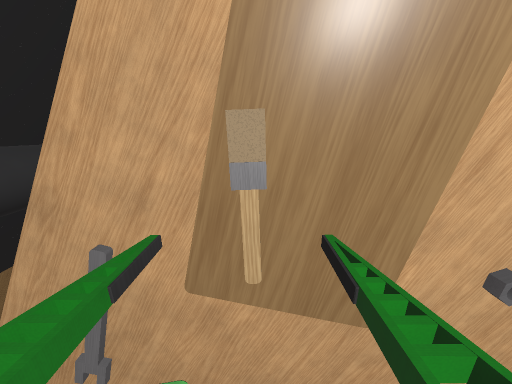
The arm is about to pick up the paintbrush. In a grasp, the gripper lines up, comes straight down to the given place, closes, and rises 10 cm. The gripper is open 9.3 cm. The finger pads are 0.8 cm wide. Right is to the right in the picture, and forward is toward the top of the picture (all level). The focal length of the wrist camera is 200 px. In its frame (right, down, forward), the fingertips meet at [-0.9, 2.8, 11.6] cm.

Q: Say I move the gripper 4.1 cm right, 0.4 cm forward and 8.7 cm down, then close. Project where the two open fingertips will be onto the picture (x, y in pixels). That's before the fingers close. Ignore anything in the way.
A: [243, 192] and [336, 191]

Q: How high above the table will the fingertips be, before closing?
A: 0.4 cm

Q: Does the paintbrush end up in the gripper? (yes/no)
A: no

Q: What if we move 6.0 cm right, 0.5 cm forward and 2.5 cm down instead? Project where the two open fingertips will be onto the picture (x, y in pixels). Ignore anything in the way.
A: [263, 217] and [398, 216]

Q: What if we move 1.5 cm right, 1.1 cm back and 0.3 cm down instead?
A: [190, 253] and [342, 253]

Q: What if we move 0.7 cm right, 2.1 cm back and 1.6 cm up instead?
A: [166, 291] and [341, 291]

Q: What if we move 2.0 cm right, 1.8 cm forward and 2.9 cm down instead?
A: [205, 196] and [339, 196]
